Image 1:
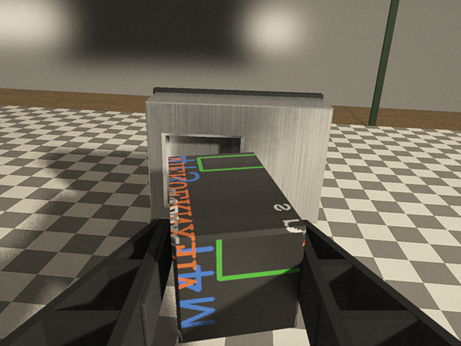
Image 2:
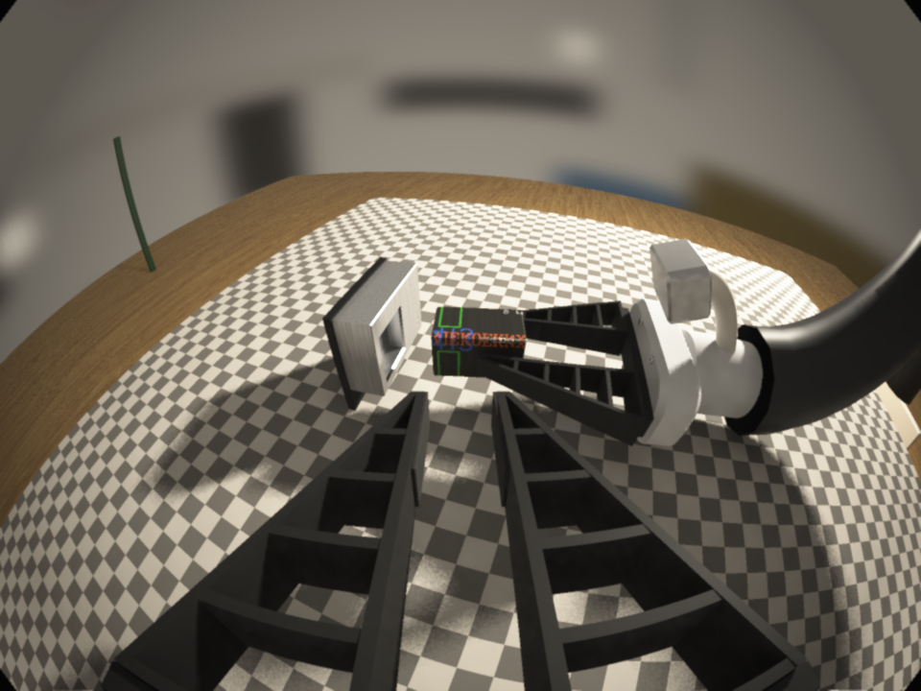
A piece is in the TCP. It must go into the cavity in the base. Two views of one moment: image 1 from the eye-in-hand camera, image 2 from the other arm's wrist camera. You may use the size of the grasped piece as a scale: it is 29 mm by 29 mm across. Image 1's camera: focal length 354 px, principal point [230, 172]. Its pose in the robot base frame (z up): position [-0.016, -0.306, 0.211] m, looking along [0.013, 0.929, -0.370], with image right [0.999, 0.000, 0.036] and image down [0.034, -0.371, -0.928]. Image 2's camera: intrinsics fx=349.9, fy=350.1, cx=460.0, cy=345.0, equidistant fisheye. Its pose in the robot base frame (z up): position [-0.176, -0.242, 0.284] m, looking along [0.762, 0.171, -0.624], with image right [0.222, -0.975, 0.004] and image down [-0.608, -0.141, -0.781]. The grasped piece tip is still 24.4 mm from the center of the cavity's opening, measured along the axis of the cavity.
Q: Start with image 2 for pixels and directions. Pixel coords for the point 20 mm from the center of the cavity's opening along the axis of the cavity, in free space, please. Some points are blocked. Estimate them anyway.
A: [425, 348]

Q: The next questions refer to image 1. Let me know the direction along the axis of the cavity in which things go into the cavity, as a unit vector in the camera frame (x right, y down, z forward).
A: [0.00, -0.37, 0.93]

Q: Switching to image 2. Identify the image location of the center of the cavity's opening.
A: [393, 343]

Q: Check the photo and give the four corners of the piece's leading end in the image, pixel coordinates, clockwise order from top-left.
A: [436, 308], [437, 343], [433, 373], [430, 337]

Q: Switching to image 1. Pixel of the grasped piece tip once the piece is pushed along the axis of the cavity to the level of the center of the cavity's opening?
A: [214, 167]

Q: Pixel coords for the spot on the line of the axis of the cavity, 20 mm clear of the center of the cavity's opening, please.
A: [198, 193]

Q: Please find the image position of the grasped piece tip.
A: [212, 192]

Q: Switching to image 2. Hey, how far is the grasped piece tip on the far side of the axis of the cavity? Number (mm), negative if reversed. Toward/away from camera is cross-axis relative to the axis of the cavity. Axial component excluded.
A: 2

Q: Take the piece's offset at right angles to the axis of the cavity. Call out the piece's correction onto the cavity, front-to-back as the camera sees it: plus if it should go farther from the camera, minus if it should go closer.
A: -2 mm

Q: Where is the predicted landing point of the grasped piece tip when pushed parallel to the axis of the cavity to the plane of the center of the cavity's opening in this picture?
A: [396, 335]

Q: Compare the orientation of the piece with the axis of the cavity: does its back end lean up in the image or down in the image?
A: Up

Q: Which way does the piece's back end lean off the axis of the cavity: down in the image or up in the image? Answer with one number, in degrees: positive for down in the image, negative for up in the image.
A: -6

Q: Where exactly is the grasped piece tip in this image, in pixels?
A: [434, 340]

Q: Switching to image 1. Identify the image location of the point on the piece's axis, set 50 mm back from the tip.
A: [239, 285]

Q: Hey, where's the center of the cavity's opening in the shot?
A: [202, 173]

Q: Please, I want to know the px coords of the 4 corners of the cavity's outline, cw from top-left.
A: [164, 136], [241, 138], [237, 207], [167, 204]

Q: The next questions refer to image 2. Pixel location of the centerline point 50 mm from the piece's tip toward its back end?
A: [519, 344]

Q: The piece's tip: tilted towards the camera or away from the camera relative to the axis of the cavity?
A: Towards

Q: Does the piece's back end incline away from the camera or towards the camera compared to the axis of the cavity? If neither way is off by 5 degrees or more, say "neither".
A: Away

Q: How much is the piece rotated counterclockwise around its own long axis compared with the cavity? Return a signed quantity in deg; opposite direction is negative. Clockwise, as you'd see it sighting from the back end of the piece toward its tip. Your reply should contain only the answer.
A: 2

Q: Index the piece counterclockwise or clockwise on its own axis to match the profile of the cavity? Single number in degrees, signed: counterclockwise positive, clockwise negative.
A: -2
